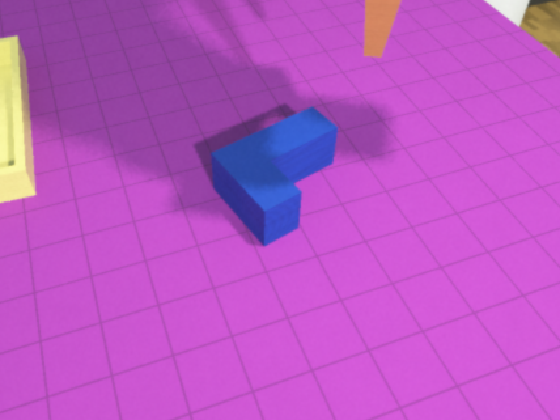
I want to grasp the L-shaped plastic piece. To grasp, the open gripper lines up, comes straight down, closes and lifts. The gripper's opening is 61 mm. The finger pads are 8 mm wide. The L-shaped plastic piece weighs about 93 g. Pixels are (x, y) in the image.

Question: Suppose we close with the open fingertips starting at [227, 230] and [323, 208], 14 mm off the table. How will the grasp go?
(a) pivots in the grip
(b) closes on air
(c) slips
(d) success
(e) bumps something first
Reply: d
